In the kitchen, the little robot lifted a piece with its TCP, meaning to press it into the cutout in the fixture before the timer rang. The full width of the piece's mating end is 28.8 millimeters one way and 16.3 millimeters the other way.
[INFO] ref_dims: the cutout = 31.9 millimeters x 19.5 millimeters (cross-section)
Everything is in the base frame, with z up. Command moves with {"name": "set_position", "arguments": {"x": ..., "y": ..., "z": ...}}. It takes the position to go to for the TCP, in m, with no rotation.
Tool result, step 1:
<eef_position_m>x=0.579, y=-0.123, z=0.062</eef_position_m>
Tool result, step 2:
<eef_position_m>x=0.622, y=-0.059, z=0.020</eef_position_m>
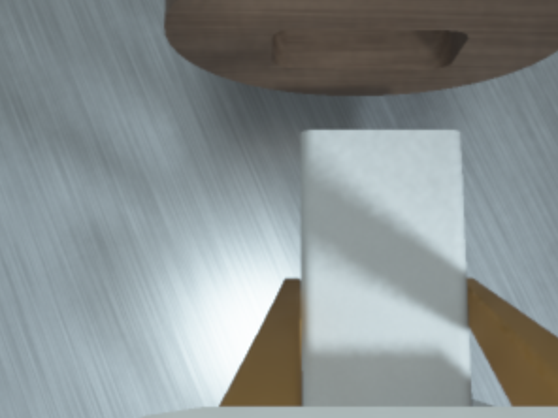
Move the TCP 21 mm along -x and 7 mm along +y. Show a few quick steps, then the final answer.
Now at x=0.622, y=-0.059, z=0.020
Move by x=-0.021, y=0.007, z=0.000
x: 0.622 - 0.021 = 0.601
y: -0.059 + 0.007 = -0.052
z: 0.020 + 0.000 = 0.020
So: {"name": "set_position", "arguments": {"x": 0.601, "y": -0.052, "z": 0.020}}
